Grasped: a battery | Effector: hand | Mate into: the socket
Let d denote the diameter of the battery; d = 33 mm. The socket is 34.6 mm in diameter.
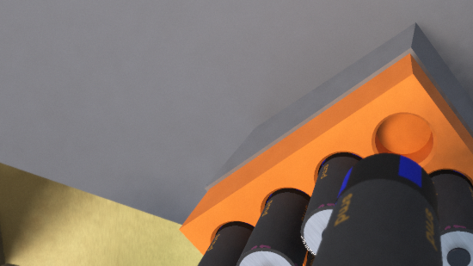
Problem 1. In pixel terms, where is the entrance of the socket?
(404, 142)
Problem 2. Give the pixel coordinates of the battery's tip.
(388, 197)
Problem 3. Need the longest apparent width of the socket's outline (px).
59 px
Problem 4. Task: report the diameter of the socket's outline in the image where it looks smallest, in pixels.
53 px
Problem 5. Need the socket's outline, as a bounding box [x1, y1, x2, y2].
[374, 115, 433, 168]
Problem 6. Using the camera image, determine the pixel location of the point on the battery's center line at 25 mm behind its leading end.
(381, 249)
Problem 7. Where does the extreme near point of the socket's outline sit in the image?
(403, 115)
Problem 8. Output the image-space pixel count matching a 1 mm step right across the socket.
1.7
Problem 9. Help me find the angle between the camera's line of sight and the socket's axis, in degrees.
29.6°
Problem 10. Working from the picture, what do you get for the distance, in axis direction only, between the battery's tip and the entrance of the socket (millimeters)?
87.8 mm
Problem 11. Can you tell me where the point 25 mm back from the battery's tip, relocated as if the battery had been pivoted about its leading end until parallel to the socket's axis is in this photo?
(387, 257)
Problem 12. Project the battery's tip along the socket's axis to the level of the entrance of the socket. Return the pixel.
(390, 96)
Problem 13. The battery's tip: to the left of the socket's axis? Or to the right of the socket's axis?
left
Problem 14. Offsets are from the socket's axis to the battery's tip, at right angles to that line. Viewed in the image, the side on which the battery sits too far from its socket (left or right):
Left
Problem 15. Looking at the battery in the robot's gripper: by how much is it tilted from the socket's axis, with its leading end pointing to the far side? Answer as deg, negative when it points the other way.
5.6
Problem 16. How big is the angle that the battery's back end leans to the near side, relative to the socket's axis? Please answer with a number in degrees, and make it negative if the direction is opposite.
5.6
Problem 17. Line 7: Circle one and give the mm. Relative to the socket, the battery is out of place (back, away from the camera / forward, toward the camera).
Forward, toward the camera, 29.0 mm
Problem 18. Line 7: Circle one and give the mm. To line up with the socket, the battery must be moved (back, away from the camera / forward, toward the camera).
Back, away from the camera, 29.0 mm
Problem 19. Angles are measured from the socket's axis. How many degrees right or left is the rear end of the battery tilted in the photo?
3.5° left.
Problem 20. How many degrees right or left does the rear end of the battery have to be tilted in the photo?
3.5° right.
